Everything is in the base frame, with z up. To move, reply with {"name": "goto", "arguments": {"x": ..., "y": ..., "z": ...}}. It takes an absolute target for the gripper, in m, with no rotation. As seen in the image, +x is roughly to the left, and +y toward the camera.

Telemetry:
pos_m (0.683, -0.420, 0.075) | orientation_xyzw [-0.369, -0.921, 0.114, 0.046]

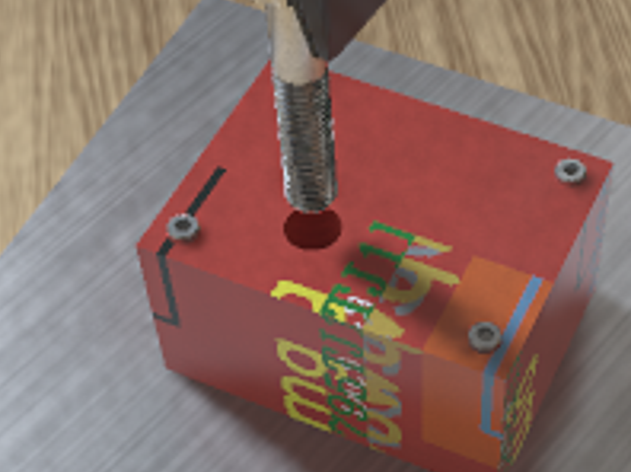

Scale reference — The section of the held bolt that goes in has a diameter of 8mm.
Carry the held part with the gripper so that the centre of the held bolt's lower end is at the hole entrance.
{"name": "goto", "arguments": {"x": 0.683, "y": -0.420, "z": 0.067}}
